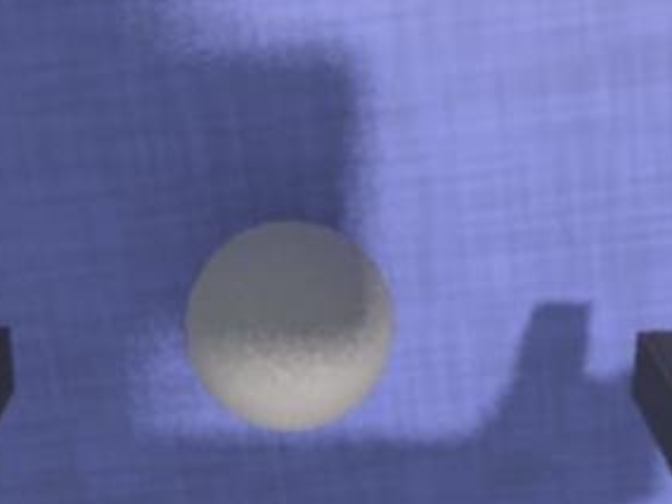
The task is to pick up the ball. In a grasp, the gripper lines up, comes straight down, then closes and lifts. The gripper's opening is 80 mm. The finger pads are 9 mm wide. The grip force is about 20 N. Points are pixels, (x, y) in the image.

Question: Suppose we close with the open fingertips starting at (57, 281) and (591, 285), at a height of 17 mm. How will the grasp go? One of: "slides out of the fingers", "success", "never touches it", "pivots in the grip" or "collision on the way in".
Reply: success
